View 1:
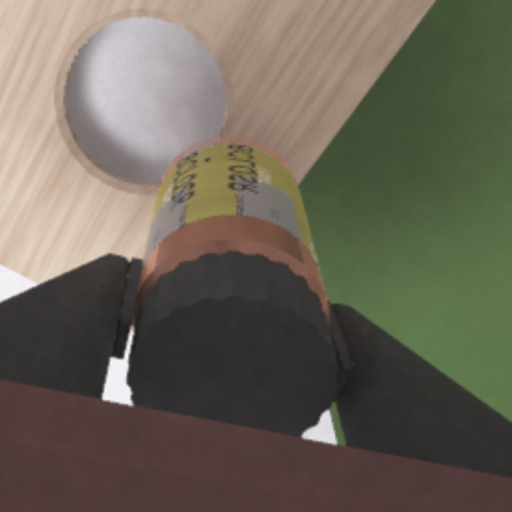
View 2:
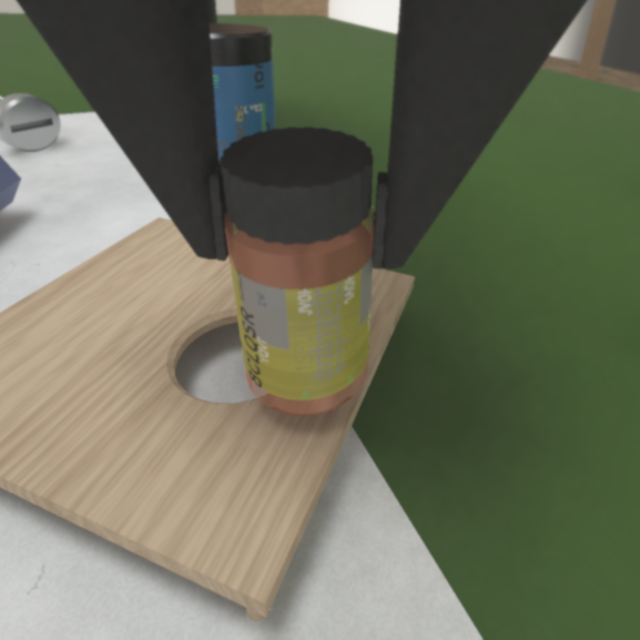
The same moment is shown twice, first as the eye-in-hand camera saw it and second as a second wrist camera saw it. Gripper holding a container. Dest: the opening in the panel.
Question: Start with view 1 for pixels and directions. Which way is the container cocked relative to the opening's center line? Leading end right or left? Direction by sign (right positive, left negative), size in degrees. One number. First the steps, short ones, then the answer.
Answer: Leading end at (227, 201)
50 mm back along its center line: (230, 332)
If it were straight, that would be at (242, 317)
The difference has a component of 10.3 px left
At about 6.25 px/mm, that's 10.3 / 6.25 = 1.6 mm
Its tail end leans asin(1.6 / 50) = 2° that way, so its leading end points right
So: 2
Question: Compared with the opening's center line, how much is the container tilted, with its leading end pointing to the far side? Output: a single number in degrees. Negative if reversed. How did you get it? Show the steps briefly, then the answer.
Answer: Leading end at (227, 201)
50 mm back along its center line: (230, 332)
If it were straight, that would be at (242, 317)
The difference has a component of 16.7 px to the far side
At about 5.28 px/mm, that's 16.7 / 5.28 = 3.2 mm
Its tail end leans asin(3.2 / 50) = 4° that way, so its leading end points to the near side
So: -4
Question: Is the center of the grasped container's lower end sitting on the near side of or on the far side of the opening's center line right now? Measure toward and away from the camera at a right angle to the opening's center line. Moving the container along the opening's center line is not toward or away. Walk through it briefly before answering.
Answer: View 1: leading end at (227, 201), opening at (144, 109)
View 2: leading end at (307, 367), opening at (238, 349)
Let g be the gap along the axis, d the offset away from view 1's camera, and s the offset to the right in view 1
s ≈ 19.6 mm
In view 1 it looks 13.1 mm out along the axis: 0.24 g + 0.93 d - 0.28 s = 13.1
In view 2 it looks -7.5 mm out along the axis: 0.75 g - 0.66 d - 0.08 s = -7.5
Solving: g = 7.9 mm, d = 18.0 mm
So: Far side
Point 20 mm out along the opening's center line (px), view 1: (137, 133)
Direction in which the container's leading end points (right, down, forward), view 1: [0.05, -0.57, 0.82]
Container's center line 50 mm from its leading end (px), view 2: (300, 205)
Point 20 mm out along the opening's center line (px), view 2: (233, 295)
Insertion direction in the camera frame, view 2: [-0.04, 0.90, 0.44]
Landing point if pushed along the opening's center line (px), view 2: (307, 389)
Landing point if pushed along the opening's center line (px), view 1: (226, 189)
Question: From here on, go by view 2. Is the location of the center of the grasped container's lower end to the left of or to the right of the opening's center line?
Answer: Right
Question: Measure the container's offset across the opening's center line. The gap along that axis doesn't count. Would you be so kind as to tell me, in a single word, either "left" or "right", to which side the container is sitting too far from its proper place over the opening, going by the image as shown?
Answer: right
